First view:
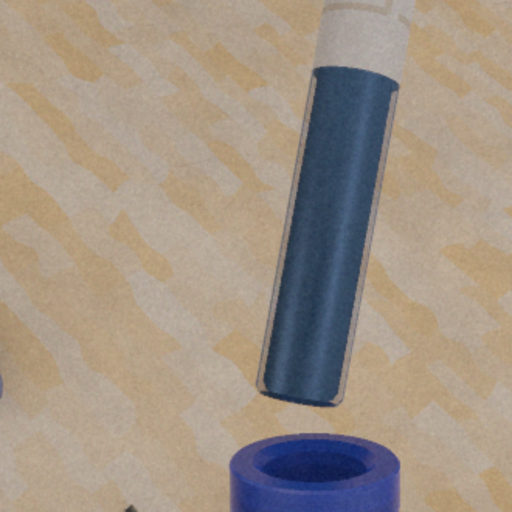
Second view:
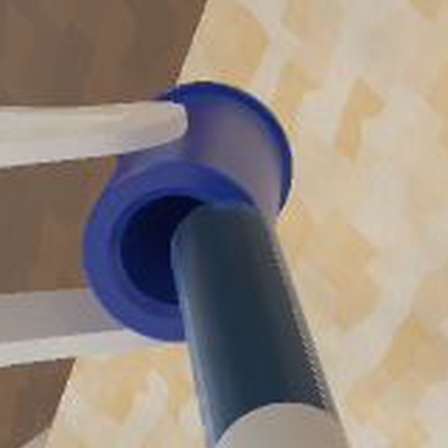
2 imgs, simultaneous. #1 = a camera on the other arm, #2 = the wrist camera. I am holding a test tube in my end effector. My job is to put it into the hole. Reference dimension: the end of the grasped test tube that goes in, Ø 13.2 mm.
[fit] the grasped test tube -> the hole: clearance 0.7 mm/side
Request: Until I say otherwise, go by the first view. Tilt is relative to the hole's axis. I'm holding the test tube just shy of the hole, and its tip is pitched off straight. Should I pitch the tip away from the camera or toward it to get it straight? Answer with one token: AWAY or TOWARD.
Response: AWAY
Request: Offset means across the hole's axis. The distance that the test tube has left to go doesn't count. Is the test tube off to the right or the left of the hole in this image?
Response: The left
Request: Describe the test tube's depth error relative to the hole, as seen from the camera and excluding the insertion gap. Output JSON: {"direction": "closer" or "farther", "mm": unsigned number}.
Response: {"direction": "farther", "mm": 6.8}
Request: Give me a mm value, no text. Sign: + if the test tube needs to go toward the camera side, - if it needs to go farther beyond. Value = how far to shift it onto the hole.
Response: 6.8
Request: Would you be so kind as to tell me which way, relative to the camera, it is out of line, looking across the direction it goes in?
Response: Away from the camera
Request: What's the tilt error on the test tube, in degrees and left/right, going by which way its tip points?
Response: 10° left
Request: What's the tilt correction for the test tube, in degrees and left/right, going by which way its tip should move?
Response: 10° right
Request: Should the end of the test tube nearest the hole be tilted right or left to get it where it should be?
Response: right
